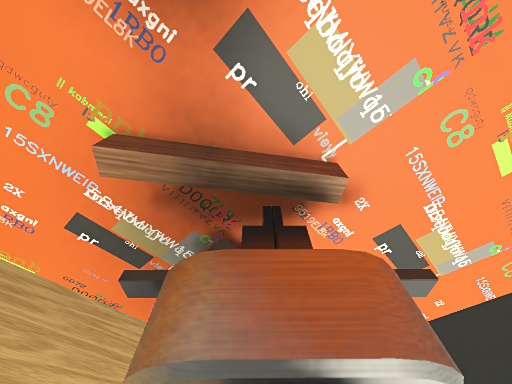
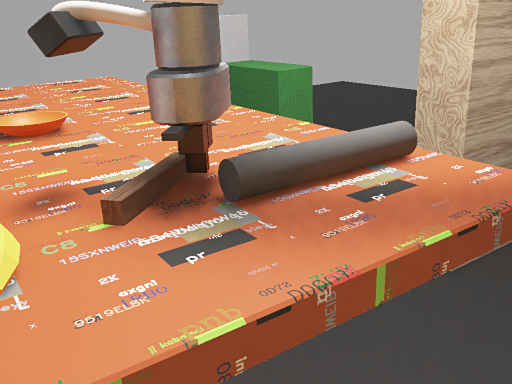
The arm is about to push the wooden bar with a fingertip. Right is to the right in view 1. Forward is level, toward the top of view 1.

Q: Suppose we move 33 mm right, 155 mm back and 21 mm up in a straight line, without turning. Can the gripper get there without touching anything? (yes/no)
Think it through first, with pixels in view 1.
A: Path of the gripper's tip: (270, 216) to (301, 362)
Height above the table: 12 mm to 33 mm
After 51 mm, a finger hits the rod at (271, 292).
Answer: no
